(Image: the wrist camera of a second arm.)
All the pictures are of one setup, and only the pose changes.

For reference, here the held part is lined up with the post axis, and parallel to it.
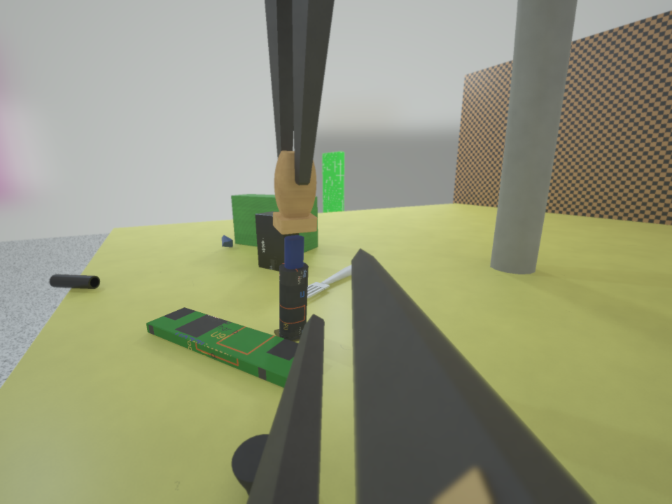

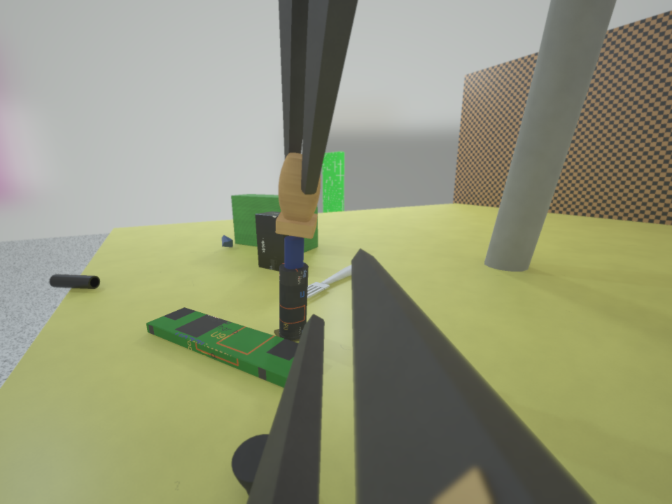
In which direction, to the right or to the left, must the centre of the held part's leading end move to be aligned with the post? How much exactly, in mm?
left, 1 mm

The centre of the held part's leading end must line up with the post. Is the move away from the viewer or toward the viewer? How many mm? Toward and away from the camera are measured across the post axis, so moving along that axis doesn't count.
toward, 1 mm
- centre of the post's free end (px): x=294, y=237
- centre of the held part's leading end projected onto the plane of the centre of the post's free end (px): x=296, y=237

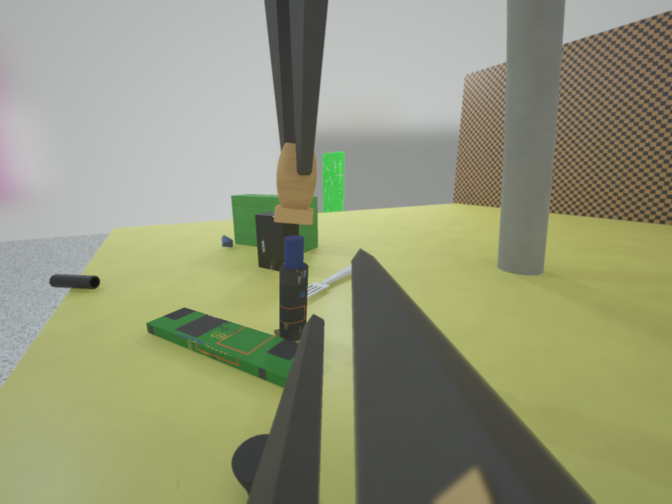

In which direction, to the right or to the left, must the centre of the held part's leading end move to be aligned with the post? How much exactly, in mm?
right, 1 mm

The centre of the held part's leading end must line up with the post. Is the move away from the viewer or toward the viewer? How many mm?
toward, 1 mm
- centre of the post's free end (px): x=294, y=237
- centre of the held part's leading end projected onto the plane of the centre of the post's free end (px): x=293, y=237

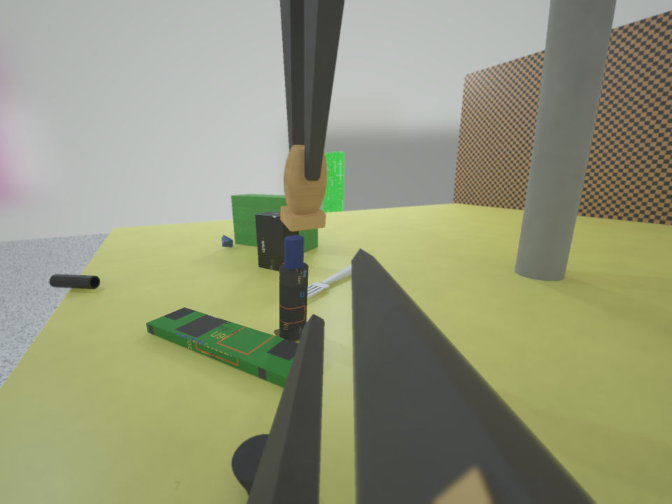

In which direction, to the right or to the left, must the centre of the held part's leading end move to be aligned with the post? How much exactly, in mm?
left, 5 mm

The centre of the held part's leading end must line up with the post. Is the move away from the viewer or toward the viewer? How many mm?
away, 2 mm
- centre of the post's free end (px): x=294, y=237
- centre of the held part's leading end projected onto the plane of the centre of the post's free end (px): x=302, y=238

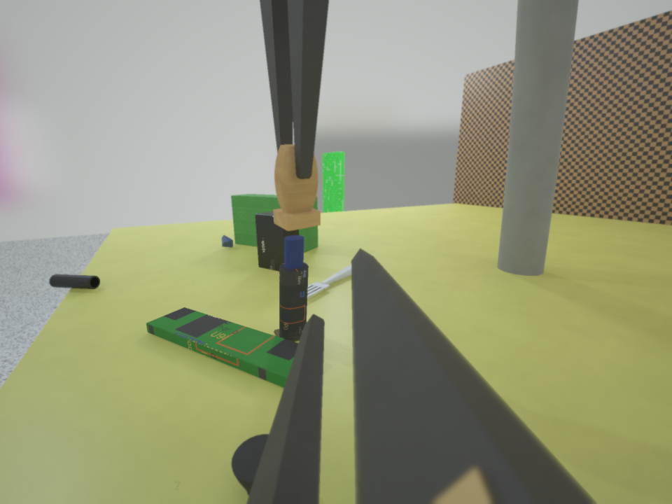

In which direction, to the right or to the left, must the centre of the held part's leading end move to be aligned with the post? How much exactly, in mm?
left, 2 mm

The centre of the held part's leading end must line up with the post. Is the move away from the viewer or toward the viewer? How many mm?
away, 4 mm
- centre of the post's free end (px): x=294, y=237
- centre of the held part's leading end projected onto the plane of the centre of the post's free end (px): x=296, y=239

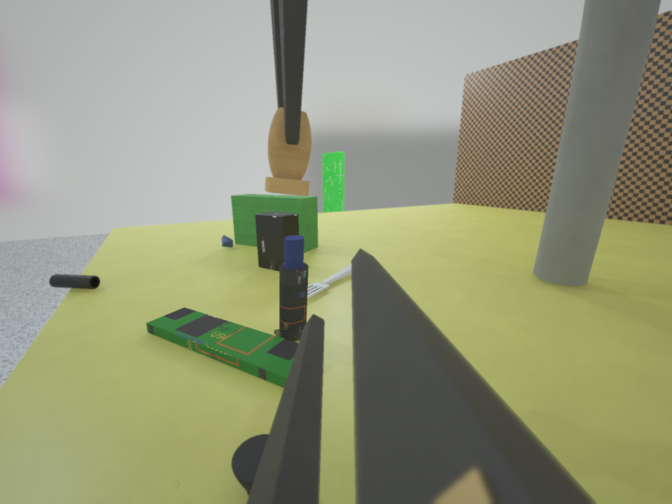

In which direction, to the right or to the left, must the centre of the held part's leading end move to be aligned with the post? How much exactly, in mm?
right, 6 mm

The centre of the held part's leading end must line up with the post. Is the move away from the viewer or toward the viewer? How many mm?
away, 1 mm
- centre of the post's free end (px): x=294, y=237
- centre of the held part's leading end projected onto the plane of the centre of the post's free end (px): x=285, y=238

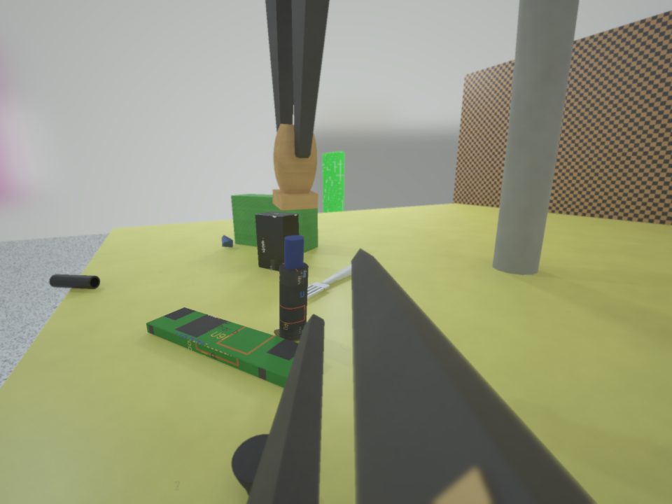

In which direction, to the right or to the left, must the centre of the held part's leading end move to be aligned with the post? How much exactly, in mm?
0 mm

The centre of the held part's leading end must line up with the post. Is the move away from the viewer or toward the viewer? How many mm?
0 mm
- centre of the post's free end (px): x=294, y=237
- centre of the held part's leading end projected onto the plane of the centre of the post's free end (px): x=294, y=237

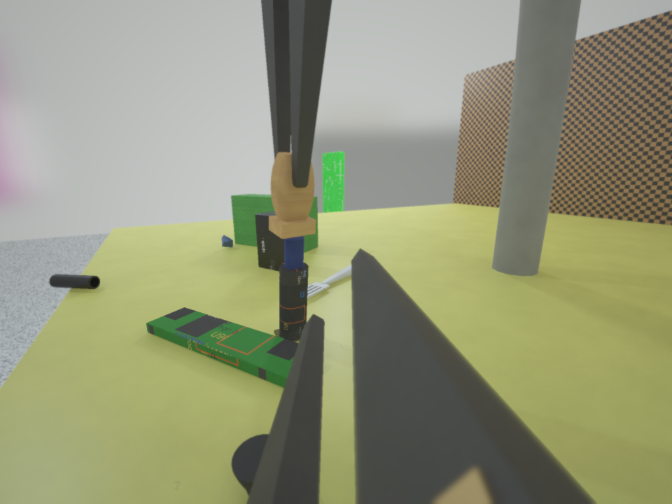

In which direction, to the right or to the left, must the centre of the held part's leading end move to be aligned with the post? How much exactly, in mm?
right, 2 mm

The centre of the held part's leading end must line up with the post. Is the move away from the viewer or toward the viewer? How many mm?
away, 6 mm
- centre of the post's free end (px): x=294, y=237
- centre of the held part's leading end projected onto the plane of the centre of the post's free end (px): x=292, y=240
